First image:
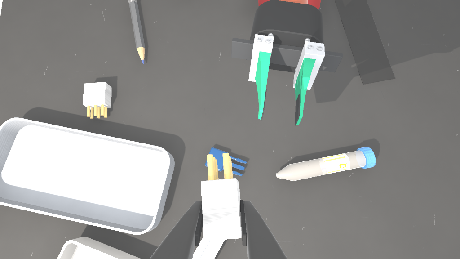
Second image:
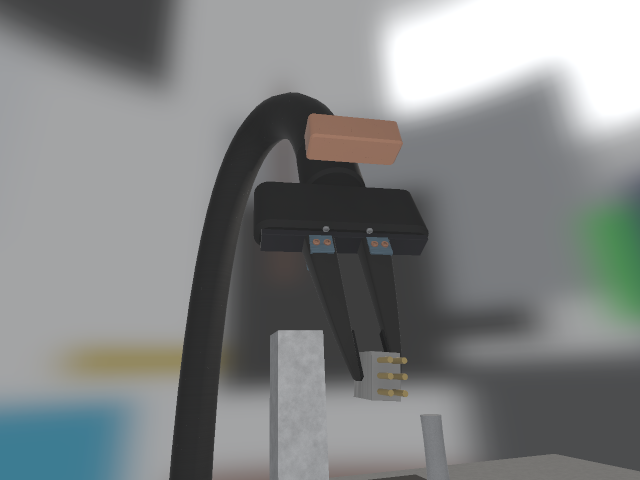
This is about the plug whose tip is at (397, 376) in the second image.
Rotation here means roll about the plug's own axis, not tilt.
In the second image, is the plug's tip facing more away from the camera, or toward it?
Toward

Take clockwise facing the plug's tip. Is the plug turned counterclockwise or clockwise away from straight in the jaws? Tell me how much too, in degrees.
Clockwise, 4.4°

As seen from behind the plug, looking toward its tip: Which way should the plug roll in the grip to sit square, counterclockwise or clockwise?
Clockwise

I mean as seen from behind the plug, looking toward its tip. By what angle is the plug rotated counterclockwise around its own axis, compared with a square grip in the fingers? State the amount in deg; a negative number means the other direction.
+4.4
